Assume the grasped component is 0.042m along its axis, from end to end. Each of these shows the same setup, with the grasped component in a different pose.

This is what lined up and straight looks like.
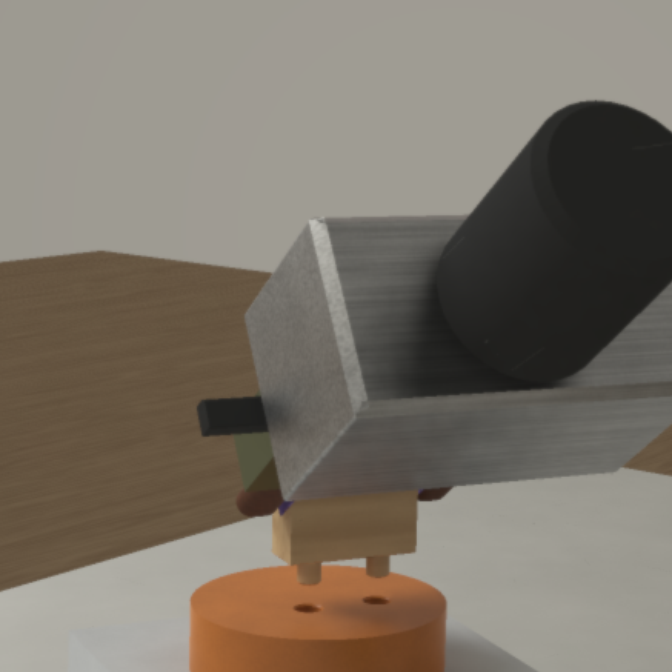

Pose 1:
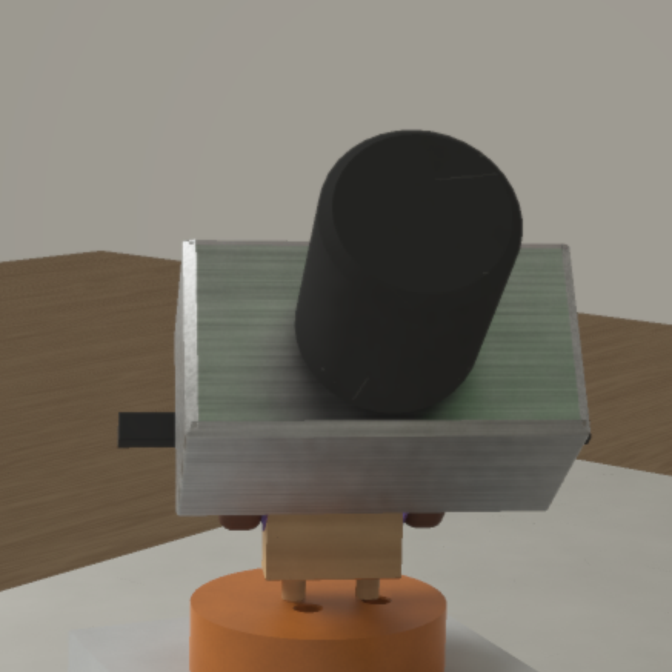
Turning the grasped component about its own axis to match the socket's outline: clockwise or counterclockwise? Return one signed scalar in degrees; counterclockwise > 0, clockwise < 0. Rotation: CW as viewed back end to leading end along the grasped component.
16.8
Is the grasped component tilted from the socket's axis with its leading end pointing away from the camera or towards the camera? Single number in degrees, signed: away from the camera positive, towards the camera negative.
0.0
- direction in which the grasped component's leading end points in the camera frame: [-0.03, 0.99, 0.11]

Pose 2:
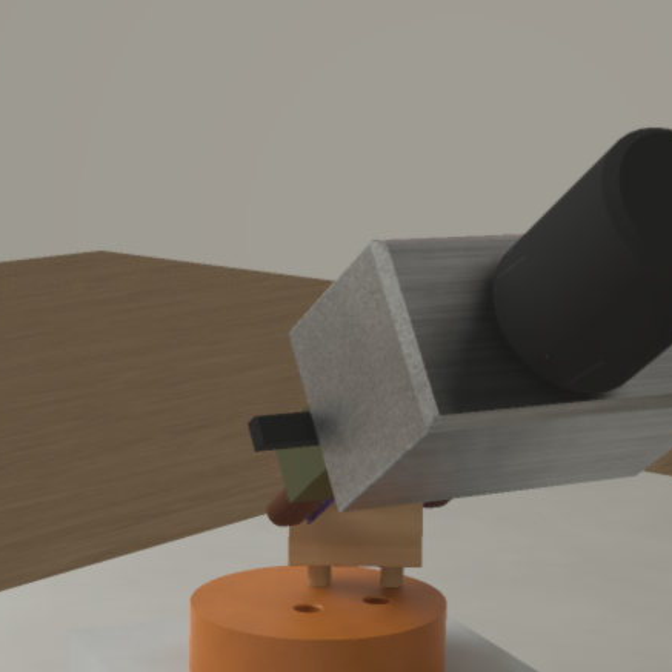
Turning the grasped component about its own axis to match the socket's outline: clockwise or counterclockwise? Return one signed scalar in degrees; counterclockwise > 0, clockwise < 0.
26.1
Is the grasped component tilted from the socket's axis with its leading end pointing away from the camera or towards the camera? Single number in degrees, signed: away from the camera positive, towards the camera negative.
-0.5
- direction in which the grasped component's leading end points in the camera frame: [-0.02, 0.99, 0.10]

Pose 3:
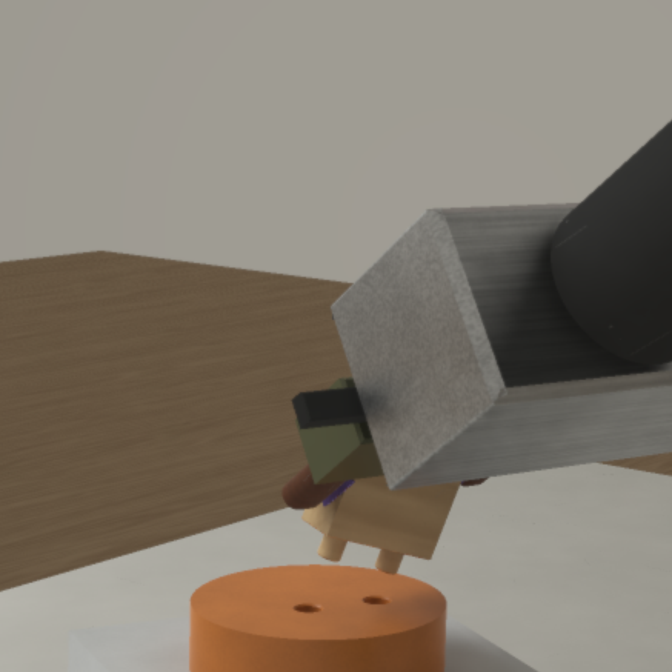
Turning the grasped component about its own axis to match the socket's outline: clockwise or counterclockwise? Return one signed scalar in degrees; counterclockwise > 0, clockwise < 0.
-10.2
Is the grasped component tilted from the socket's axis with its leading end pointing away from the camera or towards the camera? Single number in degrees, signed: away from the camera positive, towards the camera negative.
-4.3
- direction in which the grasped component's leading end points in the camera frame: [-0.36, 0.93, 0.02]

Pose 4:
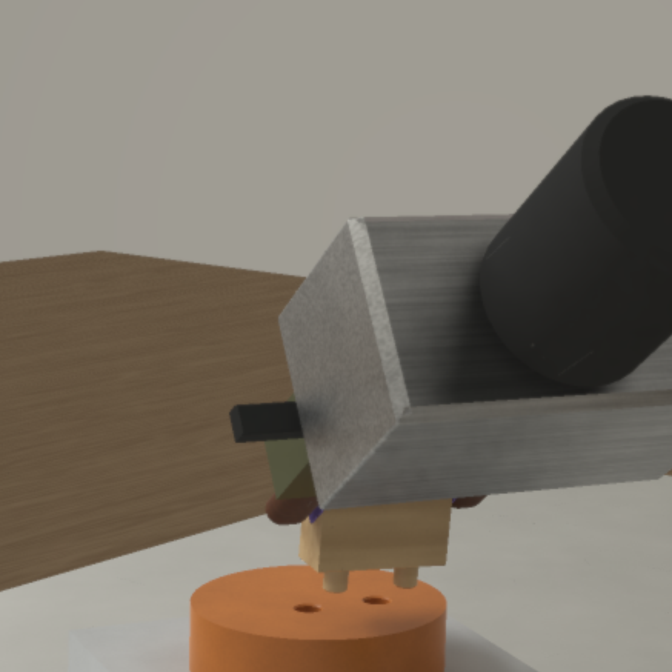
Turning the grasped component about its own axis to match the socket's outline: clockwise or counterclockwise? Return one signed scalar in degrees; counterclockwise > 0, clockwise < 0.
0.0
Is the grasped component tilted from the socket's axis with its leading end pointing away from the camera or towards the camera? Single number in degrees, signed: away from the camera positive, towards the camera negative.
1.6
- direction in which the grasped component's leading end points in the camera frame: [-0.09, 0.99, 0.13]

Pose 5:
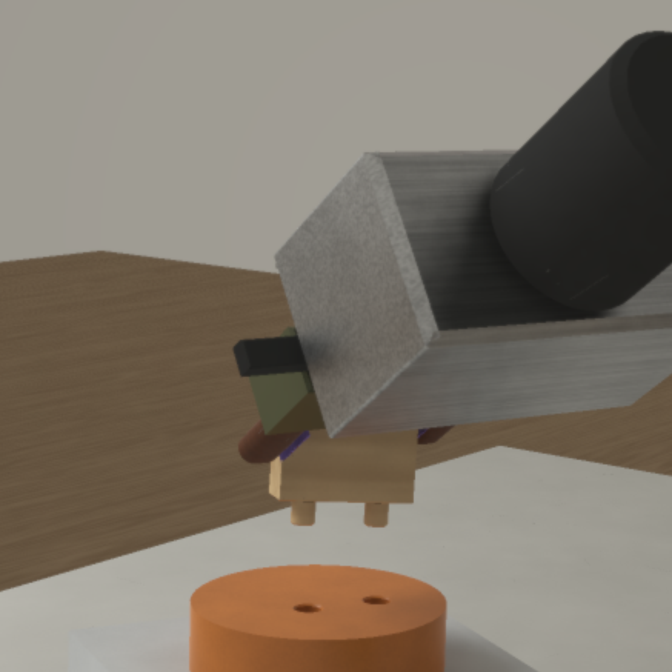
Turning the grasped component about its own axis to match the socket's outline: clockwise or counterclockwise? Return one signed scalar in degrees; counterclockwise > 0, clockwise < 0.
10.0
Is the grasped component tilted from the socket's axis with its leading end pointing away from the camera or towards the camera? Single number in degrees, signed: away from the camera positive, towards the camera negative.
-6.0
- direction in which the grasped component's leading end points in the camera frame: [-0.07, 1.00, 0.00]

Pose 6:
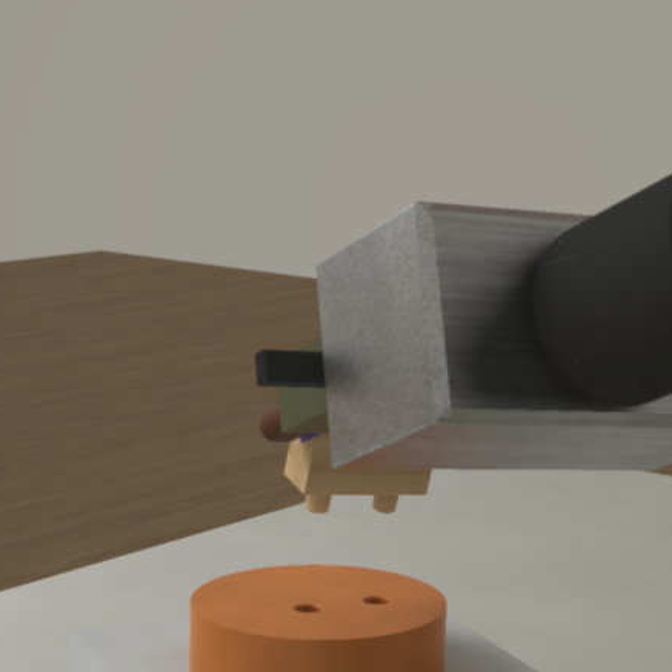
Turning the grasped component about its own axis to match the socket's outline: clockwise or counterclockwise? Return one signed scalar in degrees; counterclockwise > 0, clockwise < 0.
-2.5
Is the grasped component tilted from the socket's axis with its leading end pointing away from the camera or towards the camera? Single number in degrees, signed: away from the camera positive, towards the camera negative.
8.1
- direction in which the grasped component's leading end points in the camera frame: [-0.21, 0.95, 0.24]

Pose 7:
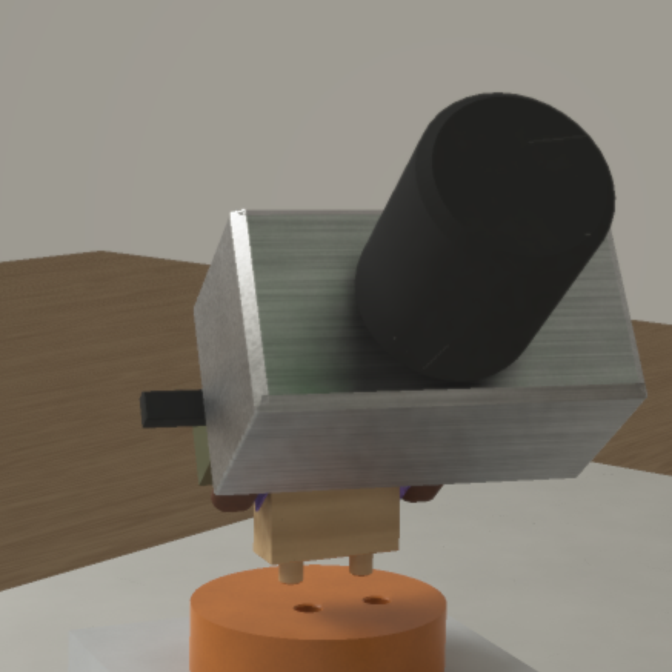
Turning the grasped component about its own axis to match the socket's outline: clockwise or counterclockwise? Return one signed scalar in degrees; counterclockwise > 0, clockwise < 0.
0.6
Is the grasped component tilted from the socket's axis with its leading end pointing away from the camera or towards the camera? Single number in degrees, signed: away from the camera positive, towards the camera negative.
0.4
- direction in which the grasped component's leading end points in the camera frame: [-0.02, 0.99, 0.12]
